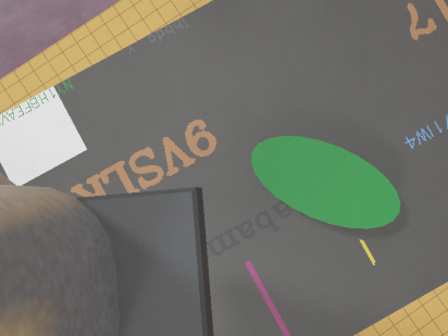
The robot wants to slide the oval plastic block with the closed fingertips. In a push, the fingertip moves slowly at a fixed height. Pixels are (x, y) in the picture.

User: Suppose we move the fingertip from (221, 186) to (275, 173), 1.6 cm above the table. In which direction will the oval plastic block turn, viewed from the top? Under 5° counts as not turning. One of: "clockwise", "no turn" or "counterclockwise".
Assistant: clockwise
